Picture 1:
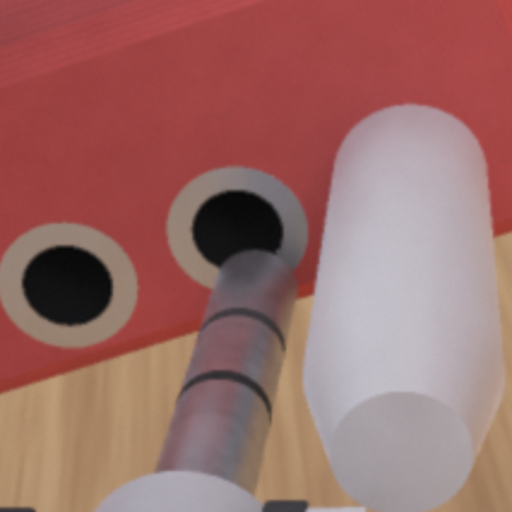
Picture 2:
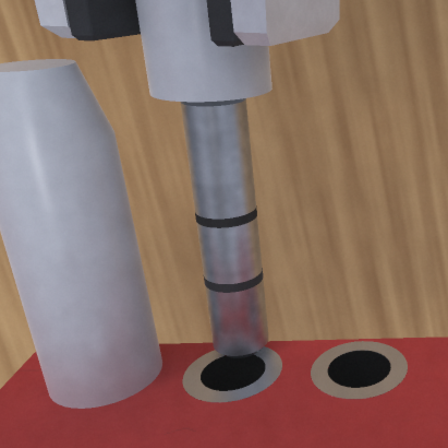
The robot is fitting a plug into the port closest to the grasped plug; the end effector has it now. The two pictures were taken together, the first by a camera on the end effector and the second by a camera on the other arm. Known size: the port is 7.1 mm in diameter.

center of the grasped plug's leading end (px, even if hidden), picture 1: (258, 280)
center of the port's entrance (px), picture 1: (237, 231)
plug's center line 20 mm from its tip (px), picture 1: (214, 445)
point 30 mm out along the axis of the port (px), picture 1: (166, 485)
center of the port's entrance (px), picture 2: (233, 371)
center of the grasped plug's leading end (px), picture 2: (242, 347)
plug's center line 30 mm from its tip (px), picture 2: (212, 90)
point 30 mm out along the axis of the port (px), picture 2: (190, 102)
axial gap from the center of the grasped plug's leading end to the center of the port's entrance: 0.2 mm
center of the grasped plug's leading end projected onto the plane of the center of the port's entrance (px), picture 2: (242, 349)
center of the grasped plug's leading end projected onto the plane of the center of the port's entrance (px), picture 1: (258, 279)

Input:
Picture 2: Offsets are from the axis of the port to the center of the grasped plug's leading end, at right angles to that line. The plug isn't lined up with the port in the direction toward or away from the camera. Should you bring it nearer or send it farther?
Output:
Nearer

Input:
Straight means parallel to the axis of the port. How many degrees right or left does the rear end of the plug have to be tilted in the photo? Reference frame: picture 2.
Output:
2° left.

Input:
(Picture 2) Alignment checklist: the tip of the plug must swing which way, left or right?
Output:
right

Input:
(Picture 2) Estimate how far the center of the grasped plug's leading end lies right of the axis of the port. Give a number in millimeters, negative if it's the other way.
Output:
+1.3

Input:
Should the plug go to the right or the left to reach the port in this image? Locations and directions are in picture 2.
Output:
The left

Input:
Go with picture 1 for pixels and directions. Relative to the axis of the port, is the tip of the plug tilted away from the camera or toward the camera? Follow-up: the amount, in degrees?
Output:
toward, 1°

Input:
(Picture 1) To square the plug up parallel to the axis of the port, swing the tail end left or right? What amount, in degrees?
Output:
right, 1°

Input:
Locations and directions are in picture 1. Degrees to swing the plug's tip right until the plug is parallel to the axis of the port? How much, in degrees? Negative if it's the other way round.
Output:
-1
